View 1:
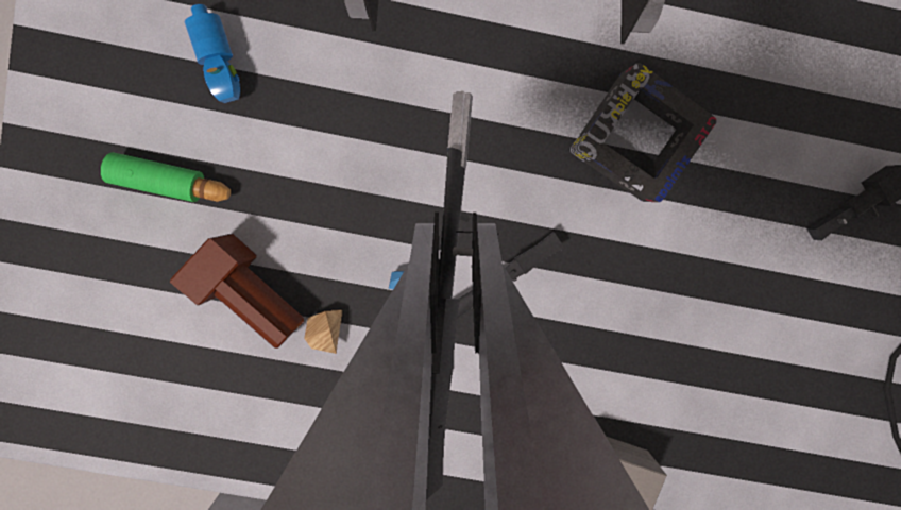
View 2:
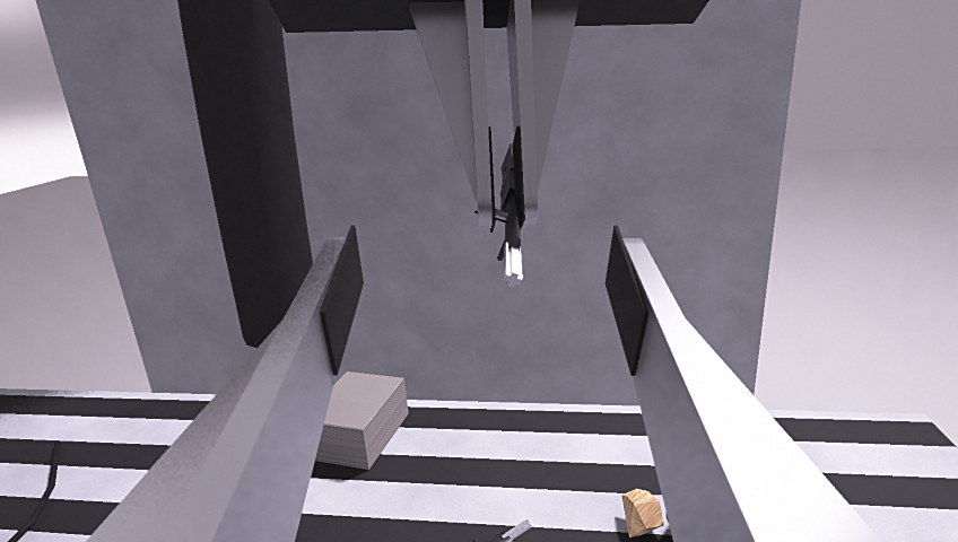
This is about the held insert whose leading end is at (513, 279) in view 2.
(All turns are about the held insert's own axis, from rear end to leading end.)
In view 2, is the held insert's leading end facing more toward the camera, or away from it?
toward

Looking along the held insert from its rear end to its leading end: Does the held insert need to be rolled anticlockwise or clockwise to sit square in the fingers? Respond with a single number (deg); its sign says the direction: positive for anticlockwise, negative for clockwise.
-20
